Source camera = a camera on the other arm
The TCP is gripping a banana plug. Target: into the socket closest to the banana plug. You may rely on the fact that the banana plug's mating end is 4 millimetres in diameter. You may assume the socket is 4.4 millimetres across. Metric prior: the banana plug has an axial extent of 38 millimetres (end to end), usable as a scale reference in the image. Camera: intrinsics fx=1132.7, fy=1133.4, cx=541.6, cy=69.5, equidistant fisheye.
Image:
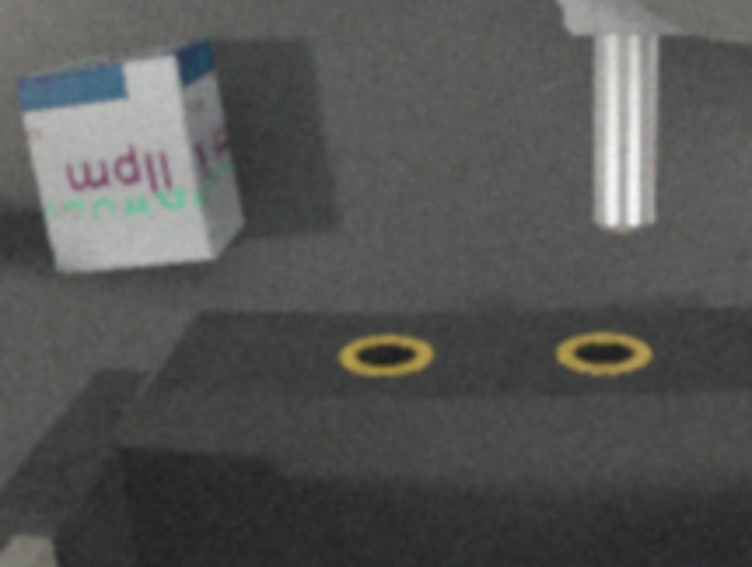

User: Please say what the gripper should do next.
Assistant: Tilt the banana plug's back end 12° to the near side, pivoting on its tip. Move the banana plug 1.2 mm left. Then slide it straight in.
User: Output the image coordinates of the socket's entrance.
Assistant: [603, 353]
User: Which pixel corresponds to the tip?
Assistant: [624, 229]
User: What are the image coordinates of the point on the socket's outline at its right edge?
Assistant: [636, 353]
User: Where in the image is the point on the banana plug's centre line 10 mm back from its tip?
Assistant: [624, 77]
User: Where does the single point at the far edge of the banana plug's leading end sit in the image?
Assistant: [623, 228]
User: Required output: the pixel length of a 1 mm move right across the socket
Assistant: 14.7
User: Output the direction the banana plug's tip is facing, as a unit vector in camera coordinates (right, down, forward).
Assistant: [-0.01, 1.00, -0.05]
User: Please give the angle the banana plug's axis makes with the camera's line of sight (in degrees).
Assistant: 85°
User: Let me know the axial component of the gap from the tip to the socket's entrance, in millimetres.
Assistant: 8.9 mm
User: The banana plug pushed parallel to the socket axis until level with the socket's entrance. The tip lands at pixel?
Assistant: [622, 353]
